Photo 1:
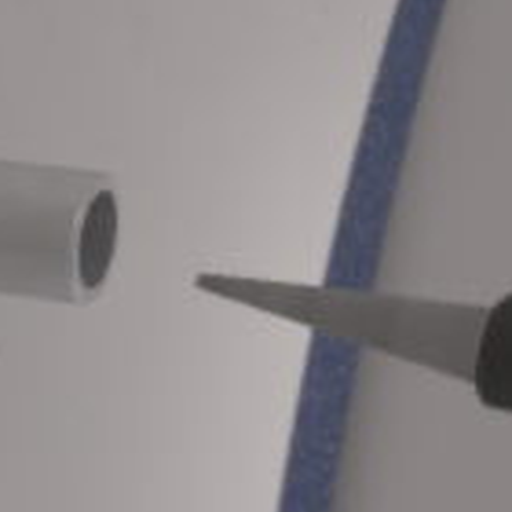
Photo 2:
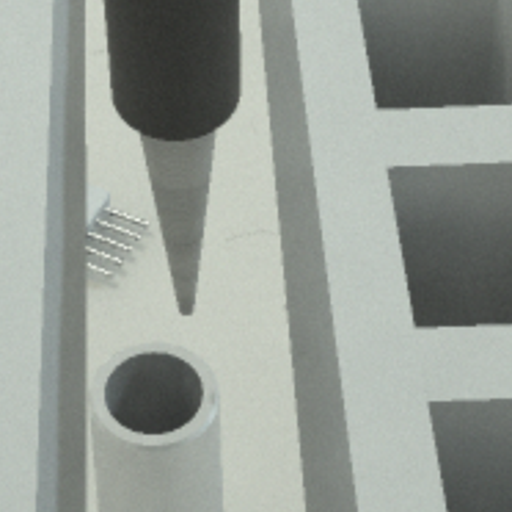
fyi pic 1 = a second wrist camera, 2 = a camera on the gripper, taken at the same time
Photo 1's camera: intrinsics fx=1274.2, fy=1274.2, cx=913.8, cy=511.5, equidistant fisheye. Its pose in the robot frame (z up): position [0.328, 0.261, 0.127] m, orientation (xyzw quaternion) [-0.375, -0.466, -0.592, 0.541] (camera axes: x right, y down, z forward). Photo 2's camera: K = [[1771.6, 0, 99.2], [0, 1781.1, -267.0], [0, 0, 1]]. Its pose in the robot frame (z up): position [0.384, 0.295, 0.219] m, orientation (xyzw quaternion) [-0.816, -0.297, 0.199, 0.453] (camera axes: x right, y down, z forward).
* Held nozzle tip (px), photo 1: (198, 280)
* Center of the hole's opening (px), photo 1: (98, 239)
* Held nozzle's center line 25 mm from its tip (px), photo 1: (442, 336)
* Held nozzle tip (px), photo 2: (186, 309)
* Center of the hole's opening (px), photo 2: (153, 392)
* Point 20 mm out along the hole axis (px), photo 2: (144, 240)
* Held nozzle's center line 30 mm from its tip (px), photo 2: (176, 92)
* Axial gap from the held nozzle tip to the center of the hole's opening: 10 mm
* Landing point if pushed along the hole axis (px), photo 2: (189, 383)
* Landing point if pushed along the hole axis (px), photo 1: (103, 266)

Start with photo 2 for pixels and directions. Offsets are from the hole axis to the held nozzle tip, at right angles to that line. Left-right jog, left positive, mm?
3 mm

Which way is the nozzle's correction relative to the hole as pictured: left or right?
Left

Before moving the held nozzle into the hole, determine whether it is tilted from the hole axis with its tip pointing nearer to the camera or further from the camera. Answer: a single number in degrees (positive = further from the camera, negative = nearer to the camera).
8

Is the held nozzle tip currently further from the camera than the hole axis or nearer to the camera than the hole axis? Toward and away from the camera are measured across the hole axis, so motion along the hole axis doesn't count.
Further

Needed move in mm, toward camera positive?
1 mm
